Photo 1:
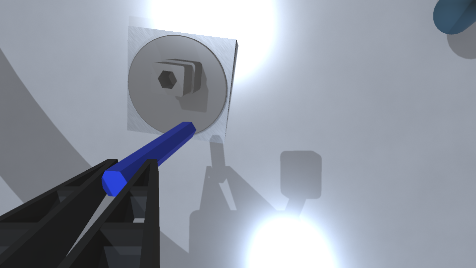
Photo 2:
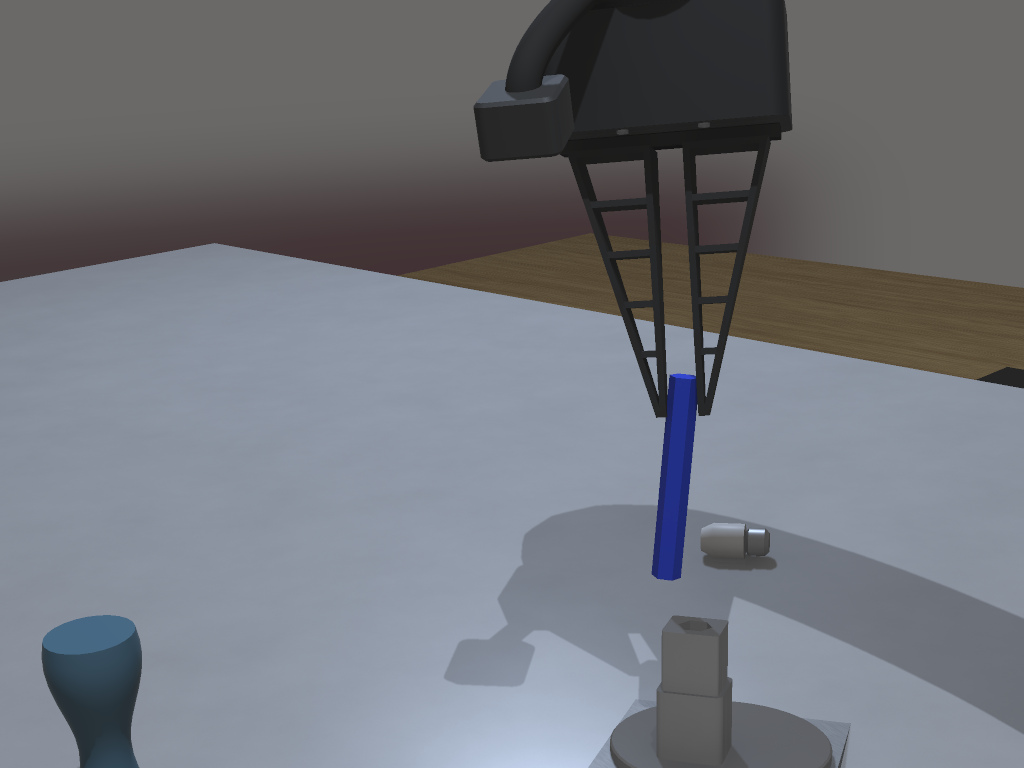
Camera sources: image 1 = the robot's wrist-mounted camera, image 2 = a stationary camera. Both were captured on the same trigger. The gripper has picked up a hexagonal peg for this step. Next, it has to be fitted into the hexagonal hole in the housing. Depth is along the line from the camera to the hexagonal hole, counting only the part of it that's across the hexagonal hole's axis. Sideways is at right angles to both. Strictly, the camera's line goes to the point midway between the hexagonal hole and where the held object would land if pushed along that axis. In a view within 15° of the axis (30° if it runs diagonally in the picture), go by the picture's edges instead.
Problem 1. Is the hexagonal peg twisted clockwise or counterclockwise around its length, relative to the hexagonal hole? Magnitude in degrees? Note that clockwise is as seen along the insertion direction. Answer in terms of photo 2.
Counterclockwise, 7 deg
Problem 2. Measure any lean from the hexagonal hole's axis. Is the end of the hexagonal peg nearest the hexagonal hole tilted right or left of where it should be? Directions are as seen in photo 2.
left
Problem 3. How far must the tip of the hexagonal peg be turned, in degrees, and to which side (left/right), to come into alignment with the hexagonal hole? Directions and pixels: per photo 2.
5 degrees, right
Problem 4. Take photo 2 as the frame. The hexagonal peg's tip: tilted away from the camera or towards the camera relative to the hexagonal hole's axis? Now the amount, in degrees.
Away, 1 deg
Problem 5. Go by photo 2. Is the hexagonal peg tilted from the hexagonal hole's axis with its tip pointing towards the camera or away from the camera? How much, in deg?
Away, 1 deg
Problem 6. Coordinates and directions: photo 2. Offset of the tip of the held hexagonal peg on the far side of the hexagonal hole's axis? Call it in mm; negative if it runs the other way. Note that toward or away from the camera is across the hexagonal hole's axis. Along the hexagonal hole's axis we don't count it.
35.9
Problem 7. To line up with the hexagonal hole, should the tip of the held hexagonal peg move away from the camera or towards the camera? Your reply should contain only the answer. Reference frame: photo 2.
Towards
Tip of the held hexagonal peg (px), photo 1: (187, 129)
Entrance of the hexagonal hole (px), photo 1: (167, 79)
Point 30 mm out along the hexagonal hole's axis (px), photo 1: (152, 83)
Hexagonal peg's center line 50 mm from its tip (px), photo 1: (157, 151)
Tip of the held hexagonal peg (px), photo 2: (666, 576)
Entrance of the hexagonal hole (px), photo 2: (695, 625)
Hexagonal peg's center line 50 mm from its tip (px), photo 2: (676, 466)
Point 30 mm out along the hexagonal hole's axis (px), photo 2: (695, 556)
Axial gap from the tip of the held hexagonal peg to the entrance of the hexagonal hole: 10.6 mm
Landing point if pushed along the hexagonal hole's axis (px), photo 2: (666, 599)
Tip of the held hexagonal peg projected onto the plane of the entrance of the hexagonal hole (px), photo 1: (191, 125)
